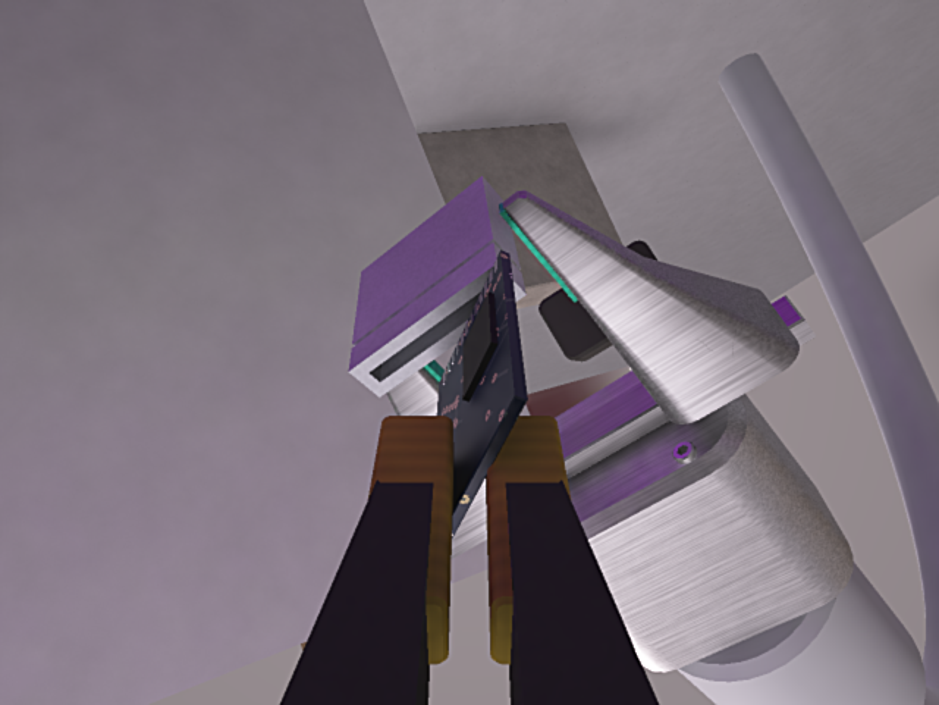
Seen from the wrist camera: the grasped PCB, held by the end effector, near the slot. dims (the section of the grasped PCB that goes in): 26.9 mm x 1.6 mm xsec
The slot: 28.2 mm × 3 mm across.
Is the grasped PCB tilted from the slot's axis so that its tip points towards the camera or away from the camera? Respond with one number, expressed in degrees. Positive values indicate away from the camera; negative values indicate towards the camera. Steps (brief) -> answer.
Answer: Tip at [472, 321]
30 mm back along its center line: [473, 429]
If it were straight, that would be at [485, 448]
The difference has a component of 18.8 px towards the camera
At about 5.54 px/mm, that's 18.8 / 5.54 = 3.4 mm
Its rear end leans asin(3.4 / 30) = 7° that way, so its tip points away from the camera
Answer: 7

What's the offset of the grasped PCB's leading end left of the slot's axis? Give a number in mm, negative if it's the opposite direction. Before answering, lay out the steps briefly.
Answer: Tip at [472, 321], slot at [434, 334]
Gap along the axis ≈ 1.3 mm
Pushed straight in, it lands at [472, 316]
Its miss has a component of 38.4 px right
Scale that way ≈ 5.93 px/mm
Offset = 38.4 / 5.93 = 6.5 mm
Answer: -6.5

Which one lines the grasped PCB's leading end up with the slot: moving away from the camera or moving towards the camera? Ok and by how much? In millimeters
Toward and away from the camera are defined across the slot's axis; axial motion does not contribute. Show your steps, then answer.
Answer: Tip at [472, 321], slot at [434, 334]
Gap along the axis ≈ 1.3 mm
Pushed straight in, it lands at [472, 316]
Its miss has a component of 15.2 px towards the camera
Scale that way ≈ 4.88 px/mm
Offset = 15.2 / 4.88 = 3.1 mm
Answer: 3.1 mm away

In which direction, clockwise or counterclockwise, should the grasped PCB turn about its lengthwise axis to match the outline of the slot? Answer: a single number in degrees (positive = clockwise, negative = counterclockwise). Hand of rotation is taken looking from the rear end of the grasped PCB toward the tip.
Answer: 28

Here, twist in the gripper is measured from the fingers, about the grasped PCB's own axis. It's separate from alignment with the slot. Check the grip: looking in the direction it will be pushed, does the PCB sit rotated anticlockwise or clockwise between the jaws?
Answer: It sits rotated clockwise between the jaws.

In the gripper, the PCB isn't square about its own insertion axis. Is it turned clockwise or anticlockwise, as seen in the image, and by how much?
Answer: clockwise, 22°

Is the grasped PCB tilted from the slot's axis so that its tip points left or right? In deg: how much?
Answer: 3° right
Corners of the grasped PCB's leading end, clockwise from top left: [500, 249], [509, 253], [447, 385], [438, 382]
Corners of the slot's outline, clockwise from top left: [368, 372], [494, 281], [505, 293], [380, 382]
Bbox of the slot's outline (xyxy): [368, 281, 505, 382]
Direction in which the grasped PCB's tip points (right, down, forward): [0.00, -0.51, 0.86]
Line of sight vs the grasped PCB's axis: 28°
